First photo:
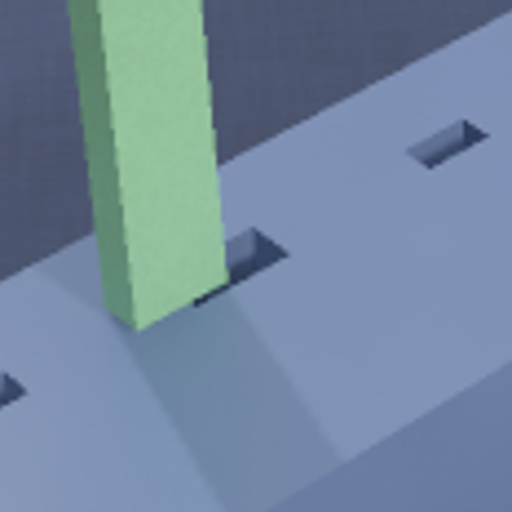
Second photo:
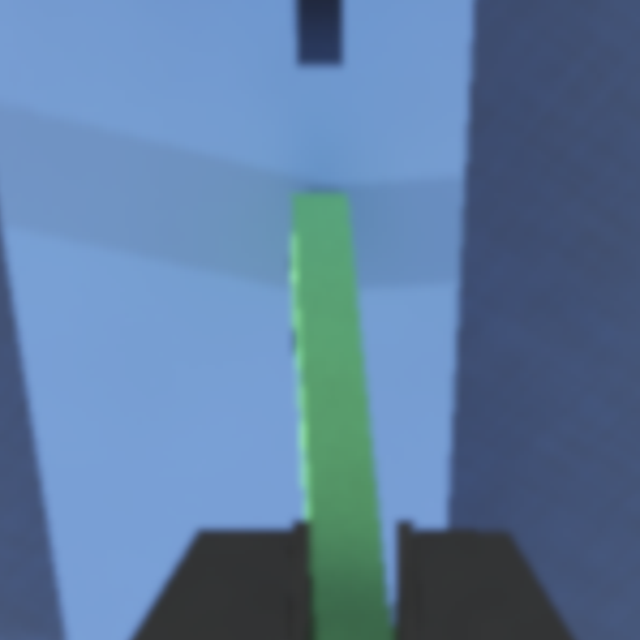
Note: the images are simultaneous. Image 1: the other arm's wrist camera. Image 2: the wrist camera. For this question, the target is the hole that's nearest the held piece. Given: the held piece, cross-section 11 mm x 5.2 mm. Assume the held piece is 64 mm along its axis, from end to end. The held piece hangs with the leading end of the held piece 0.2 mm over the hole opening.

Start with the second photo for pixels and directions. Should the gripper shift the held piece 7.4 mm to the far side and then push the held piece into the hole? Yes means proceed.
Yes. It's already straight, so go ahead.
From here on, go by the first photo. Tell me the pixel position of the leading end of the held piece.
(166, 298)
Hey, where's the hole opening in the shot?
(225, 266)
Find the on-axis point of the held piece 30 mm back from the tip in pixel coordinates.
(139, 42)
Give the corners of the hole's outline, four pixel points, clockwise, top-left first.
(158, 278), (253, 226), (290, 254), (196, 307)
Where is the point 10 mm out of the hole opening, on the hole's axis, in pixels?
(219, 185)
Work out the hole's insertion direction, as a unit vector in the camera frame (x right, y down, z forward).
[0.01, 0.83, 0.55]
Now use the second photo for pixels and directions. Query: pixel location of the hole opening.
(323, 306)
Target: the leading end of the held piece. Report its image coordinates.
(319, 242)
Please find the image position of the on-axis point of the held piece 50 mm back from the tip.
(348, 612)
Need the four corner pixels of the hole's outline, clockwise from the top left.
(290, 254), (354, 254), (354, 356), (293, 356)
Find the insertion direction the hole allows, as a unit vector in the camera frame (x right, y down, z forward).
[-0.05, -0.69, 0.73]
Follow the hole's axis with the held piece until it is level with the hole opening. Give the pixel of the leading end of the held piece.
(319, 240)
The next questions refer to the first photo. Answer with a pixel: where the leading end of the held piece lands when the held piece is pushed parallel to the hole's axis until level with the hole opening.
(167, 300)
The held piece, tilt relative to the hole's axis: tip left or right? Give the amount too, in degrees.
right, 1 degree
